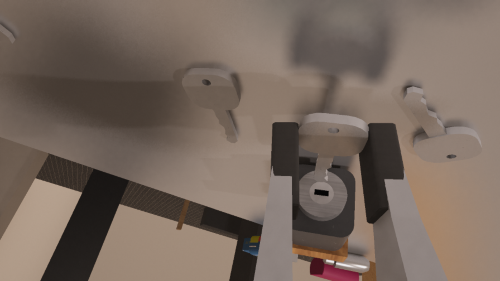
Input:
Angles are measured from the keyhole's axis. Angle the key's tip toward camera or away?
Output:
toward

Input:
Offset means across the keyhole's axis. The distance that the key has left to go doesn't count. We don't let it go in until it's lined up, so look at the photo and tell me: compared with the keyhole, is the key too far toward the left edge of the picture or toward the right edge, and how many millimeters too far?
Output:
Toward the left edge, 1.9 mm

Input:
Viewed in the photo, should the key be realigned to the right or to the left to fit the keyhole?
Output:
Right

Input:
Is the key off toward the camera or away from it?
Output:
away

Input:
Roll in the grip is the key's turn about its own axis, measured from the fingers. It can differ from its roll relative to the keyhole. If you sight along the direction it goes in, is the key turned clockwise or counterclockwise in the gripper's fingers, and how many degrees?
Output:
Clockwise, 8 degrees
